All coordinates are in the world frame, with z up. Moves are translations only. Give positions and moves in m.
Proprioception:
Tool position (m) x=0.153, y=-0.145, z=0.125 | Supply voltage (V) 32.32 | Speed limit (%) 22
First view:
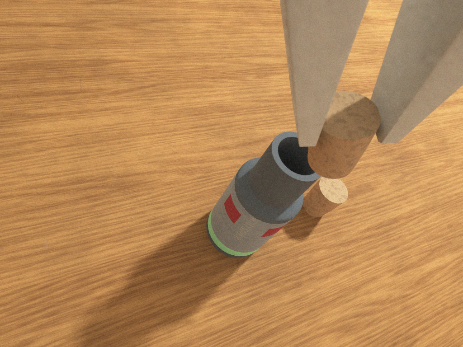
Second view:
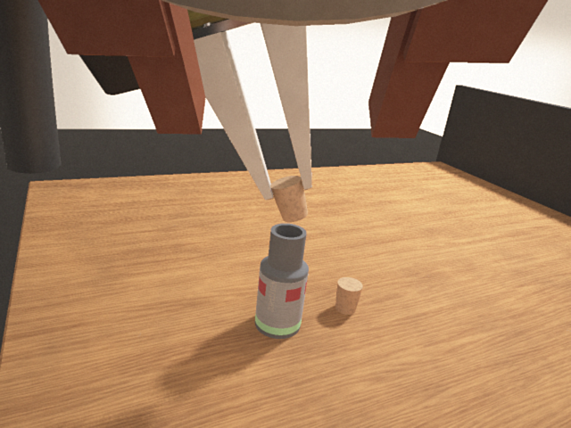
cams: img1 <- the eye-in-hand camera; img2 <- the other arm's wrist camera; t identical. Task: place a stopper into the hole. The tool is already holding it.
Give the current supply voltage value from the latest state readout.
32.32 V

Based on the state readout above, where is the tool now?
x=0.153, y=-0.145, z=0.125
